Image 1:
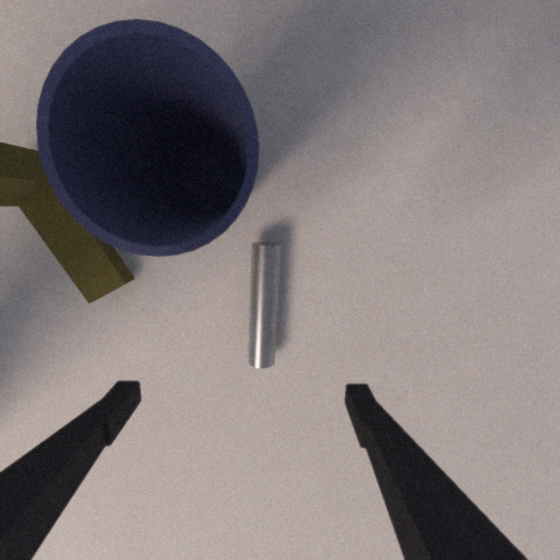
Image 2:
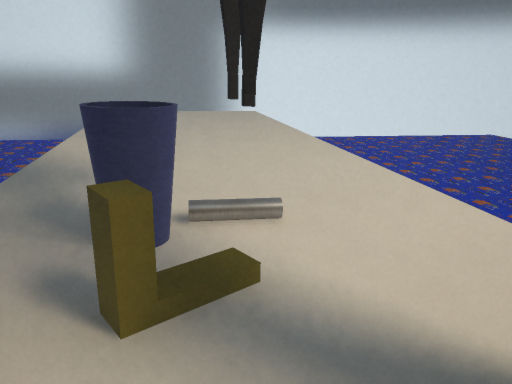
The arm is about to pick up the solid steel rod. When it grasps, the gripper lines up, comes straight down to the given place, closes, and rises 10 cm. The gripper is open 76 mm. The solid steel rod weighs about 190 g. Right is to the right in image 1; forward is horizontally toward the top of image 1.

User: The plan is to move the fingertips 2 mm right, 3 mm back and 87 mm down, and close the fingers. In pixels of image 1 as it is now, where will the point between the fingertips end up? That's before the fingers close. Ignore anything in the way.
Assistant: (259, 317)

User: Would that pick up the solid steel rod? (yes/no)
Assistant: no

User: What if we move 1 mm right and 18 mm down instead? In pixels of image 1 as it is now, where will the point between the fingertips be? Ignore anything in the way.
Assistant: (249, 367)

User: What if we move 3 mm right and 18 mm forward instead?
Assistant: (251, 348)

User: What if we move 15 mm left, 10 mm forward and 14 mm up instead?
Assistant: (193, 391)
